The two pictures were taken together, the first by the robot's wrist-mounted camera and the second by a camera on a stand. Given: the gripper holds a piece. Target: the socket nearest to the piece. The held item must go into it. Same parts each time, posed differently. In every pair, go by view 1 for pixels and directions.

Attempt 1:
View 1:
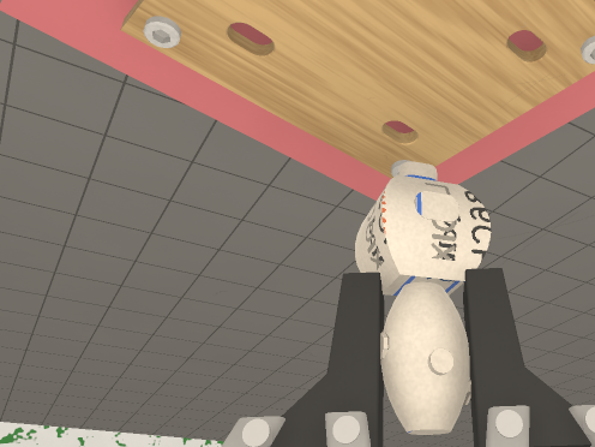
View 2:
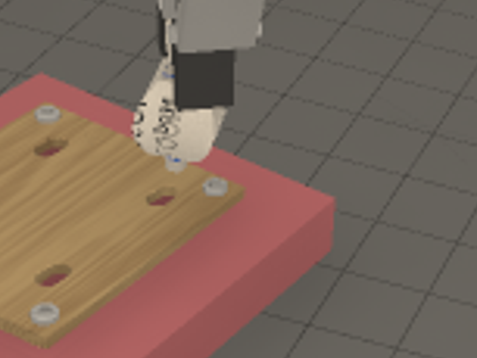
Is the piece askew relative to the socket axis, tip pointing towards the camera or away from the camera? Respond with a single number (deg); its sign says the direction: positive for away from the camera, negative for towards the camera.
-5

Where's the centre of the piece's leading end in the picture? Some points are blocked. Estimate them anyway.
[417, 168]

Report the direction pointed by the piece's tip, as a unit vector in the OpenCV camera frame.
[-0.04, -0.88, 0.48]

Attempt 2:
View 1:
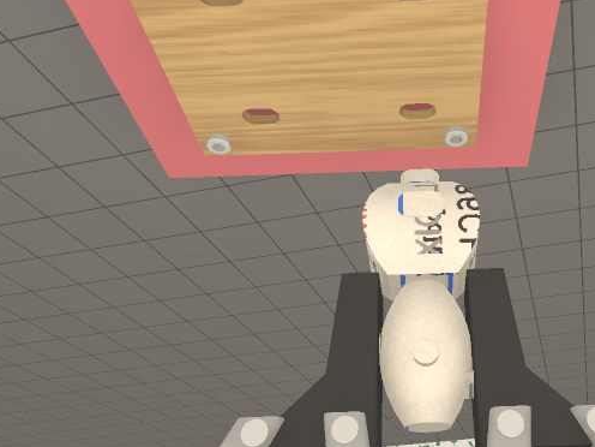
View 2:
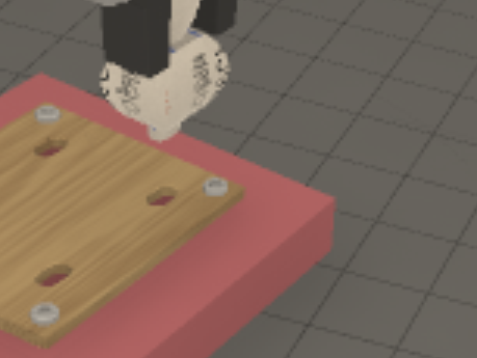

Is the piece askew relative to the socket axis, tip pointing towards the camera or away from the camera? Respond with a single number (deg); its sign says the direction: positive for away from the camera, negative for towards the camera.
0

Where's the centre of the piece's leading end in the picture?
[419, 175]

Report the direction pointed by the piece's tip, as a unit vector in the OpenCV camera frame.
[-0.03, -0.82, 0.57]

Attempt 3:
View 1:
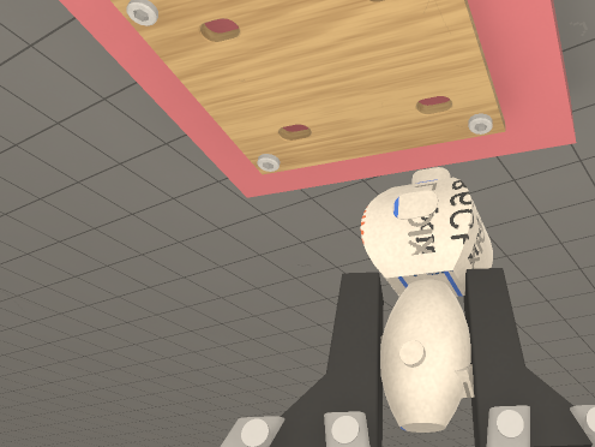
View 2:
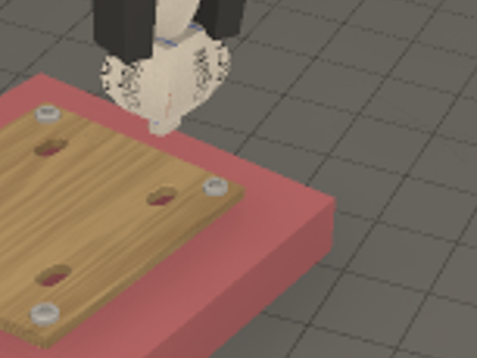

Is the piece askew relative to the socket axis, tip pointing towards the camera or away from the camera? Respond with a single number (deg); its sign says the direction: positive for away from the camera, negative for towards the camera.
0

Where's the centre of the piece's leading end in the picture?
[431, 175]

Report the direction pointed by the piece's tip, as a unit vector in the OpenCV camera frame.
[0.03, -0.82, 0.57]

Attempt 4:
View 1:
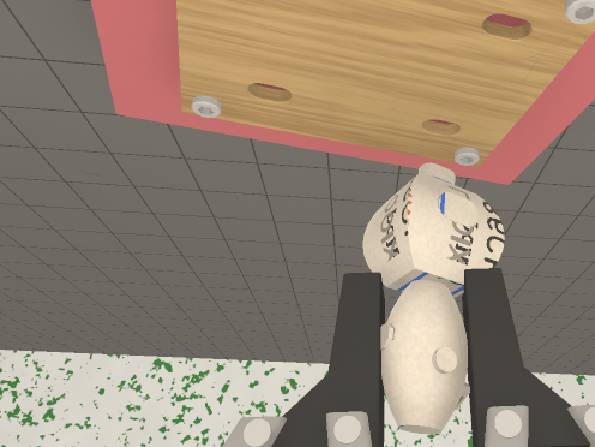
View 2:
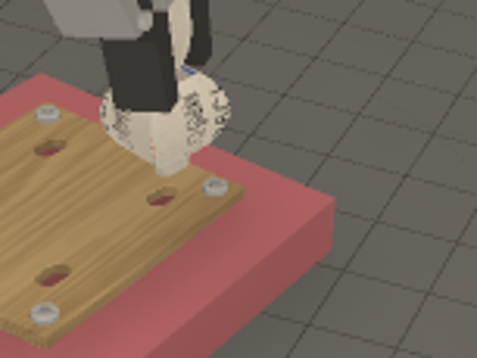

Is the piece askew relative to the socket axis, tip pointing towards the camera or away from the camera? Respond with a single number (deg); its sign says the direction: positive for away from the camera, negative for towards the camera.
6

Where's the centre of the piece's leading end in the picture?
[437, 171]

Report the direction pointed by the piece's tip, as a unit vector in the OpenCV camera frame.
[0.07, -0.85, 0.52]

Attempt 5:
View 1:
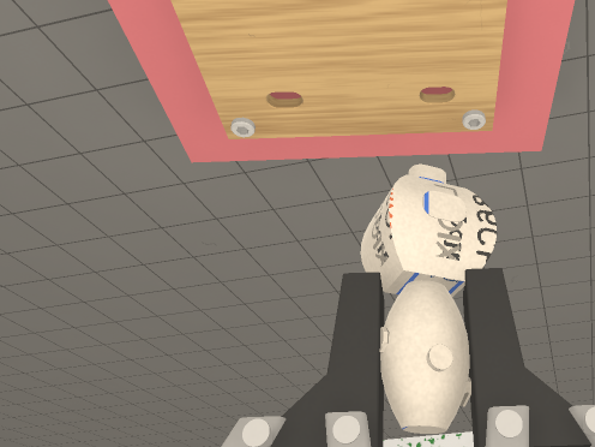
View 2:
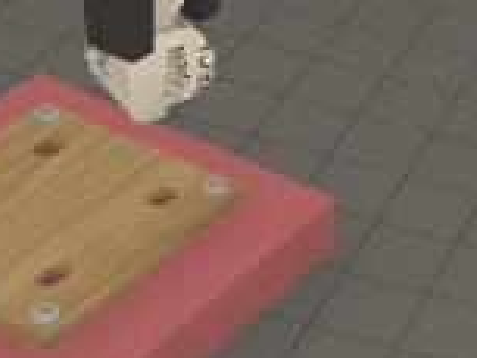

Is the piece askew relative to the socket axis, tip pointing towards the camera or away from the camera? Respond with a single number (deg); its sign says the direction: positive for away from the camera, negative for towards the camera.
-3

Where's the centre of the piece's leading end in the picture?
[427, 172]

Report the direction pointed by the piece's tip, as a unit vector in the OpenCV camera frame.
[0.01, -0.85, 0.53]

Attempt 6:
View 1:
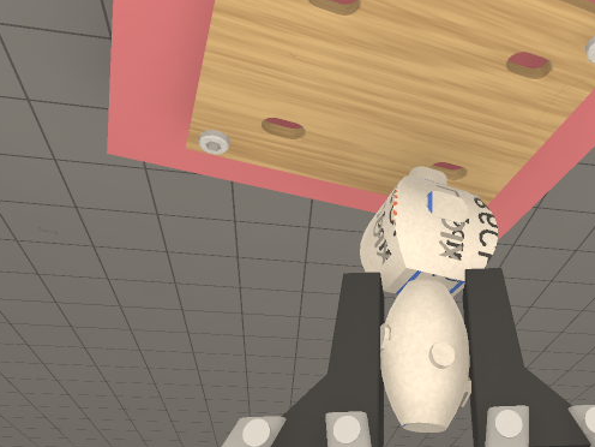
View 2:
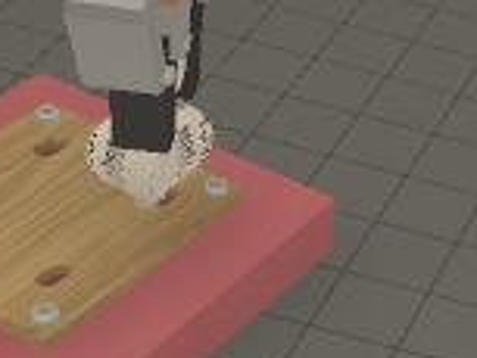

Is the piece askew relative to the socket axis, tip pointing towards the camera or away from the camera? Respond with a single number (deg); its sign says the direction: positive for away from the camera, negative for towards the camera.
0

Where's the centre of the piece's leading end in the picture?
[428, 175]

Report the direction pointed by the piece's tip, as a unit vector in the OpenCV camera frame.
[0.02, -0.82, 0.57]
